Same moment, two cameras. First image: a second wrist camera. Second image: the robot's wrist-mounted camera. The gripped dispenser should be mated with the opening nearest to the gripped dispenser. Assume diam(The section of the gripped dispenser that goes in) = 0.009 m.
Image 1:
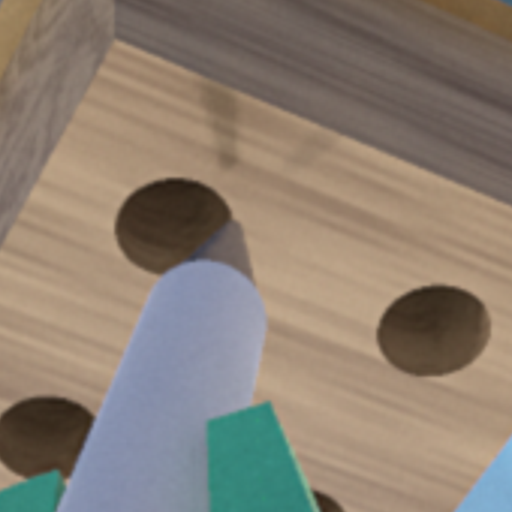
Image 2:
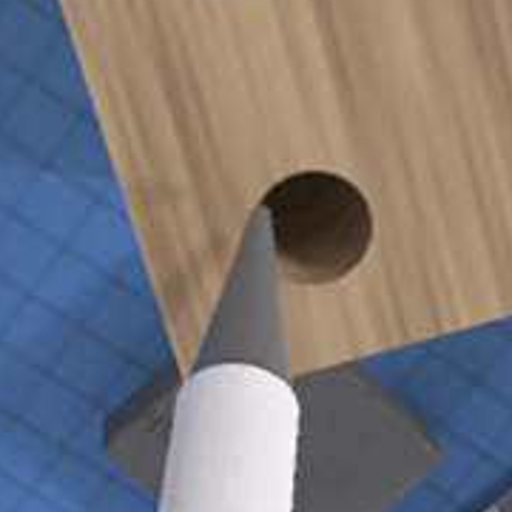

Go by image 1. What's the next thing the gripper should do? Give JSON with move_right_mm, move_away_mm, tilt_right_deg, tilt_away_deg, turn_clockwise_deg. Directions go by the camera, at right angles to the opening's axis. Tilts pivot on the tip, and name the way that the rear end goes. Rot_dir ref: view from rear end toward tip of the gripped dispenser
{"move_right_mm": -5.7, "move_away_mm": 1.5, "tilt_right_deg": 7, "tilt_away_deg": 19, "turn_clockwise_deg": 0}
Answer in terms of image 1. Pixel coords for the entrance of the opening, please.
[174, 227]
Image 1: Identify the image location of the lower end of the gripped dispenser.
[233, 229]
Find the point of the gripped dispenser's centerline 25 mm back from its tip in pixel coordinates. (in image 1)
[206, 314]
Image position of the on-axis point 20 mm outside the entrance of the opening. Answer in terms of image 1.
[182, 360]
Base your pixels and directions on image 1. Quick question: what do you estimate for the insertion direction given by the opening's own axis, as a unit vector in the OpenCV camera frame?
[-0.02, -0.46, 0.89]
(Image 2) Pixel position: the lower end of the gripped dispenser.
[260, 213]
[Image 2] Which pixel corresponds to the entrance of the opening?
[312, 228]
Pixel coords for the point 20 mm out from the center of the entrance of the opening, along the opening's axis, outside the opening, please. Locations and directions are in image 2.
[334, 303]
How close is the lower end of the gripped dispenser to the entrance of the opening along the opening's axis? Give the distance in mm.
3.3 mm
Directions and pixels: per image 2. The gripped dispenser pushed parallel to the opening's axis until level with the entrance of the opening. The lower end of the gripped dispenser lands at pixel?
[258, 202]
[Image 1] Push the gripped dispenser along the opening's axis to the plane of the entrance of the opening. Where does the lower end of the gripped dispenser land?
[231, 209]
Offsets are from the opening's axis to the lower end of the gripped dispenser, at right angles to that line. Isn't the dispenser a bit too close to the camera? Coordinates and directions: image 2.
Yes
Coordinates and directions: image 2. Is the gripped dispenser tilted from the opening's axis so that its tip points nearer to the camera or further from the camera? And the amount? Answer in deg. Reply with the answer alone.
Nearer, 17°
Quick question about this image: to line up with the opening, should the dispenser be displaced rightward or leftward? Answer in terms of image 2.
It should be displaced rightward.
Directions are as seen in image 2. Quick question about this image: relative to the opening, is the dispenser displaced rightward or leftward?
It's displaced leftward.
